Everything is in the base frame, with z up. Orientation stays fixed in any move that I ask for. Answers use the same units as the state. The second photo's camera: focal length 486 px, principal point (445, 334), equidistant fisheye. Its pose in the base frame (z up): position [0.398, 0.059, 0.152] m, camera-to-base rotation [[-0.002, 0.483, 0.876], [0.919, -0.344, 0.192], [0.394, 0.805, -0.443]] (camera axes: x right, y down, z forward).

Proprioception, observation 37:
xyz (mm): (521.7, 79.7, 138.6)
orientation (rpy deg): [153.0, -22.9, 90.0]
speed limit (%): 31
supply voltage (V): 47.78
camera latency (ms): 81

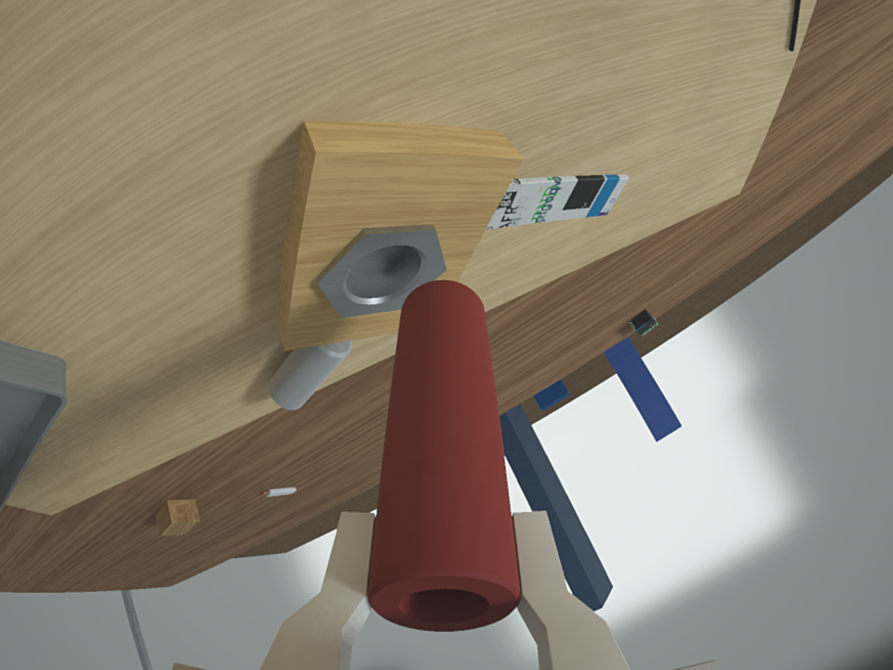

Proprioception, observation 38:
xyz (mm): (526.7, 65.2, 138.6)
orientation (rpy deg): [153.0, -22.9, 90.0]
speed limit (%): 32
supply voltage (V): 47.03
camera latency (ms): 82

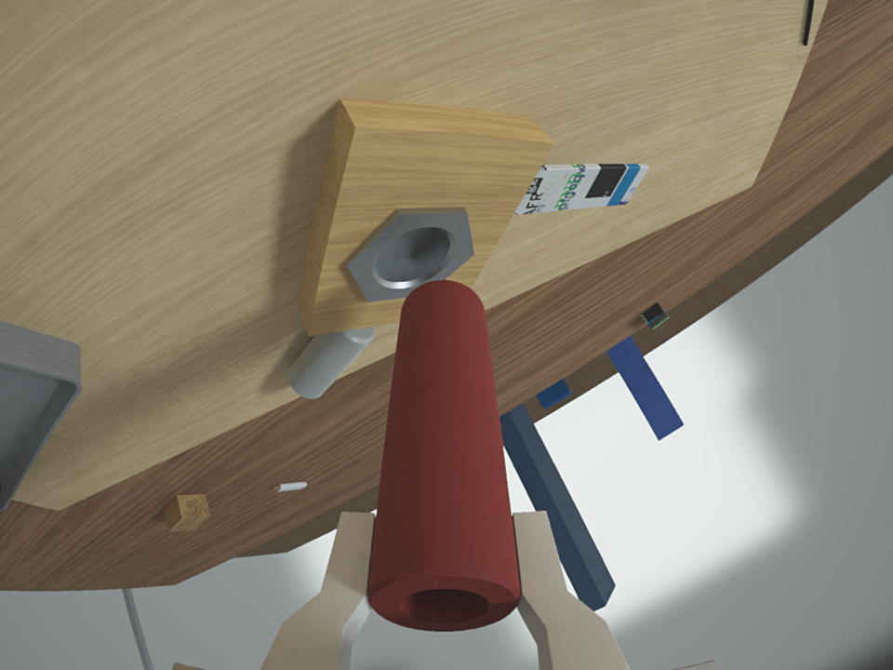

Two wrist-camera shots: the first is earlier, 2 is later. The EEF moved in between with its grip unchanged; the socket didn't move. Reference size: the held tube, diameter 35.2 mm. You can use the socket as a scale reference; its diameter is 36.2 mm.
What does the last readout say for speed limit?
32%
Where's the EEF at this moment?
(526.7, 65.2, 138.6)
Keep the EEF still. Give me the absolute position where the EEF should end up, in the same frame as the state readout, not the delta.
(526.7, 65.2, 138.6)
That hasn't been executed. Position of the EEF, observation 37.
(521.7, 79.7, 138.6)
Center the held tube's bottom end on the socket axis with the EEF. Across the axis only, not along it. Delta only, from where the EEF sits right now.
(0.1, 0.4, 0.0)
